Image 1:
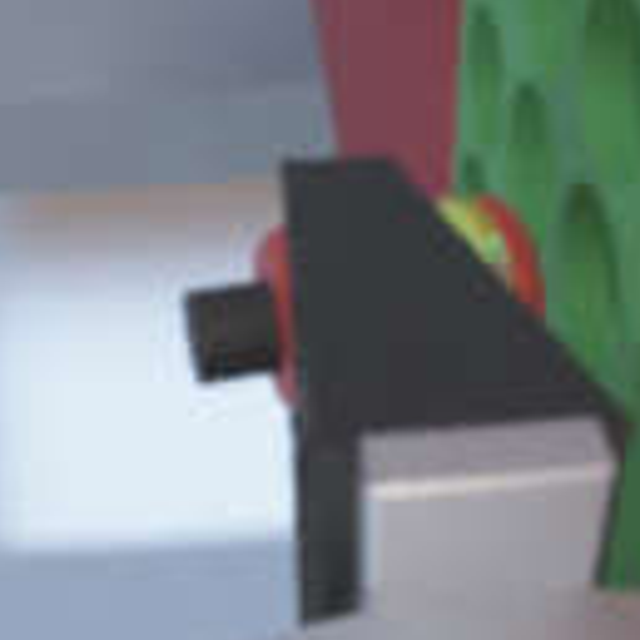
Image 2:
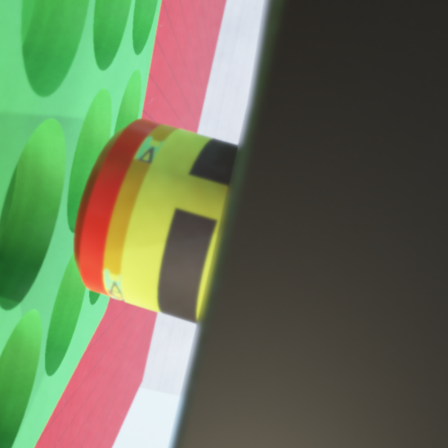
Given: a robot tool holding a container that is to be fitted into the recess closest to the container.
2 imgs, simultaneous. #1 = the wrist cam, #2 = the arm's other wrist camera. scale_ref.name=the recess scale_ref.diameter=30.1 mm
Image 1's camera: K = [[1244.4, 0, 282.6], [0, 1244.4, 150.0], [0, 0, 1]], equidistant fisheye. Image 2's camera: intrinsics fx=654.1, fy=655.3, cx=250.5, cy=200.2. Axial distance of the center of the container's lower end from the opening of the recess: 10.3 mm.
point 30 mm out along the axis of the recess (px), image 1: (391, 295)
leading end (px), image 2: (109, 201)
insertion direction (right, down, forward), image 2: [-0.98, -0.22, -0.04]
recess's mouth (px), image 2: (33, 214)

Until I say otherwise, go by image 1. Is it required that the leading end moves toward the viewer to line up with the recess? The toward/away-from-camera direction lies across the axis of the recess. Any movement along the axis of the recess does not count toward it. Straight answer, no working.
yes
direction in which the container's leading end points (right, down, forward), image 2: [-0.95, -0.28, 0.12]
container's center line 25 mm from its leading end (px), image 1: (357, 311)
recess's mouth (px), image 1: (586, 279)
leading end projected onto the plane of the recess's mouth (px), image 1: (576, 278)

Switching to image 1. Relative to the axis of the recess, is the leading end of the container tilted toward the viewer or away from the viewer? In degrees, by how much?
8° away
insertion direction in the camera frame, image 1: [1.00, -0.06, 0.07]

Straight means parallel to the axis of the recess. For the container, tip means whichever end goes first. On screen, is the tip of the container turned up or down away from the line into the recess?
up

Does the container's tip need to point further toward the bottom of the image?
Yes
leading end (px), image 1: (512, 283)
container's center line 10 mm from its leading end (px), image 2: (168, 218)
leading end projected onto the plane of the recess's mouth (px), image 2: (46, 187)
